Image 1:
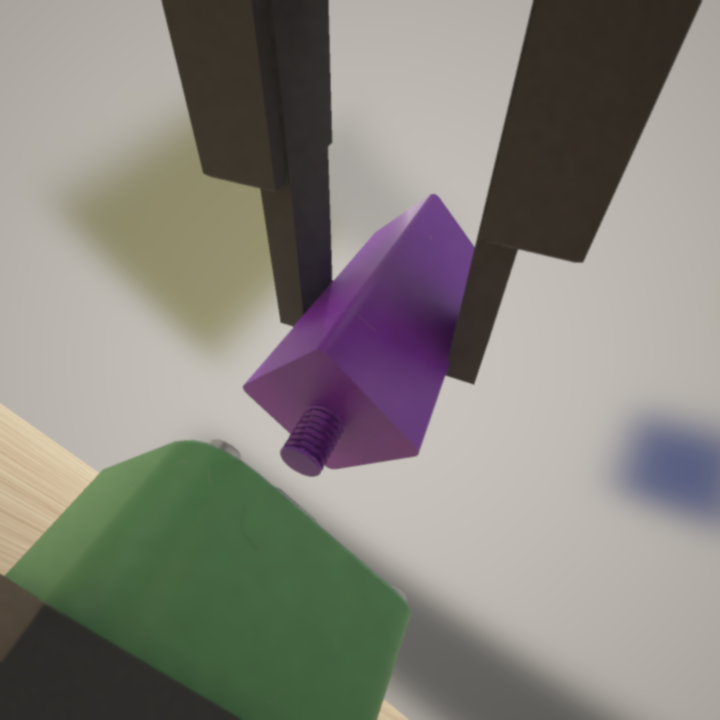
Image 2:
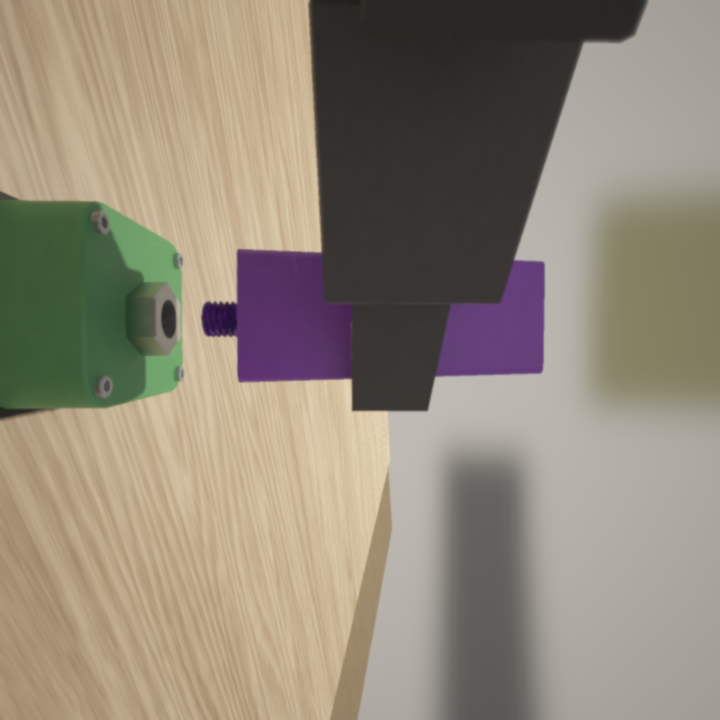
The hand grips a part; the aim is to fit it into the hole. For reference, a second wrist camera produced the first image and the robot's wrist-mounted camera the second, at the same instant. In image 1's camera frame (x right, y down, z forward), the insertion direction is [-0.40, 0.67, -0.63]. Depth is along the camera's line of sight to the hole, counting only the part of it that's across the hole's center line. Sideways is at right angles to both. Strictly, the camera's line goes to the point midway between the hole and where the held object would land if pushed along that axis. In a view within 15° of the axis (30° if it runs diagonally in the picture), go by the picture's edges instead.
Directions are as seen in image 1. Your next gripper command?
It's lined up and straight, so guide it straight in.
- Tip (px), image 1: [299, 463]
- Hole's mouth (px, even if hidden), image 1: [274, 506]
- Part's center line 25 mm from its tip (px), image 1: [349, 379]
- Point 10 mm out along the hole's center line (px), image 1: [299, 463]
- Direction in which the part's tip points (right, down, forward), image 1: [-0.40, 0.67, -0.63]
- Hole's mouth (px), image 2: [169, 319]
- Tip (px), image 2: [206, 319]
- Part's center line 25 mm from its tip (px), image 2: [299, 319]
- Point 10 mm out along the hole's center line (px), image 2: [206, 319]
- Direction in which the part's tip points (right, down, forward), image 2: [-1.00, 0.00, -0.02]
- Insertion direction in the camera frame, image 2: [-1.00, 0.00, -0.02]
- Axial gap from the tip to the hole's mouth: 10 mm
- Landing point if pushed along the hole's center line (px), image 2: [169, 319]
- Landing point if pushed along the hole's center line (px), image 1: [274, 506]
